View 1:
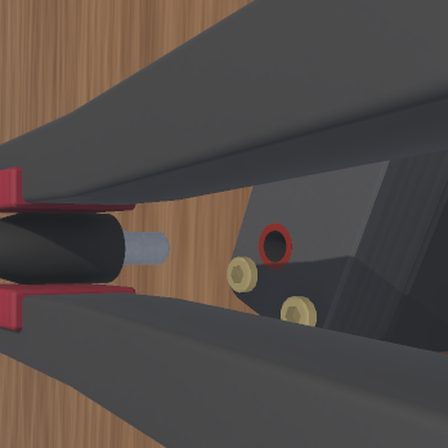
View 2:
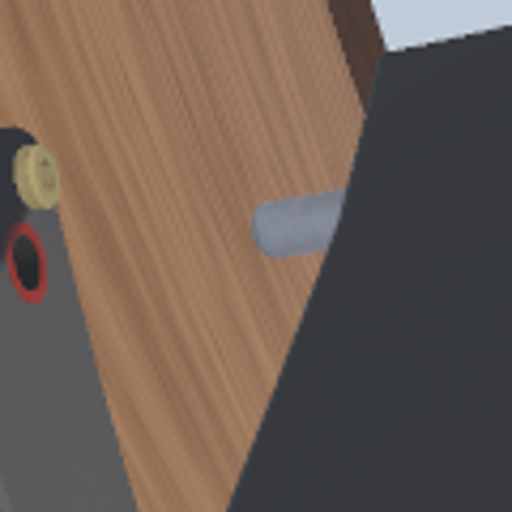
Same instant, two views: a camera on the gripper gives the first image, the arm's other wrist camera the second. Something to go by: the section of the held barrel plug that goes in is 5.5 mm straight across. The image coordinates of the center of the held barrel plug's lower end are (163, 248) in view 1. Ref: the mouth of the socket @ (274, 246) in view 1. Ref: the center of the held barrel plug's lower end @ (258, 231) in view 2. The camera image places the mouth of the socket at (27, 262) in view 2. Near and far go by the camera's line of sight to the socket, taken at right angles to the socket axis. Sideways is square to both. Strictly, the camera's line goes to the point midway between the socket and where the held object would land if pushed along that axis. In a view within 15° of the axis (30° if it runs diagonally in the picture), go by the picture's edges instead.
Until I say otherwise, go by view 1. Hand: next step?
It's lined up and straight, so guide it straight in.
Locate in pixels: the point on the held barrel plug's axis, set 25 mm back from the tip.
(28, 248)
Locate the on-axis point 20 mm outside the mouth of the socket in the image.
(183, 247)
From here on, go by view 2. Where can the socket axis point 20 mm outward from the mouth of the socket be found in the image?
(217, 238)
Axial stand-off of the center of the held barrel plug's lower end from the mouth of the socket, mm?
24.0 mm
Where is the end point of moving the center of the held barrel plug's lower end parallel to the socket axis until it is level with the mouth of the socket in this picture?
(27, 262)
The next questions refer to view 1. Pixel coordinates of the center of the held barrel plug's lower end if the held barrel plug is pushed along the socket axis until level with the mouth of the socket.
(274, 246)
